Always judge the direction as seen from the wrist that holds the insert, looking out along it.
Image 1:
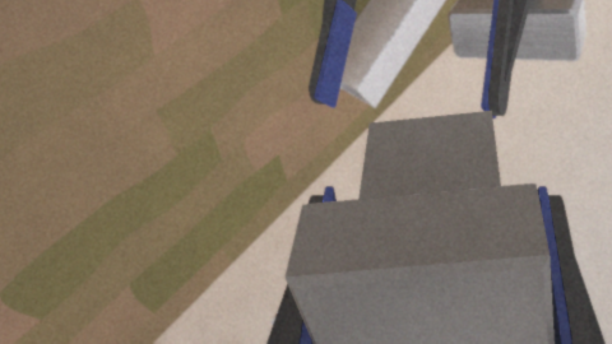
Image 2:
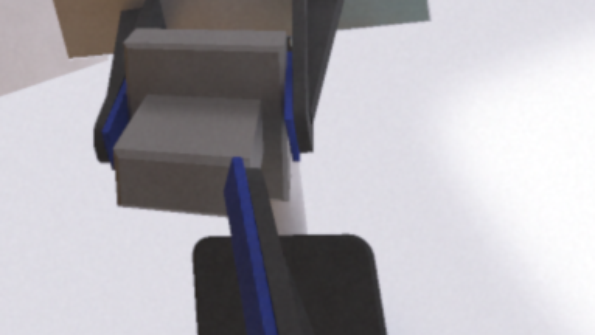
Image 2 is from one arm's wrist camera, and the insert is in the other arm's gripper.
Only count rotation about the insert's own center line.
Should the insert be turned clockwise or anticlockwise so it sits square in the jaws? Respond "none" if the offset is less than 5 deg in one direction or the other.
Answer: clockwise

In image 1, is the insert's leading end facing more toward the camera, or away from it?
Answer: away
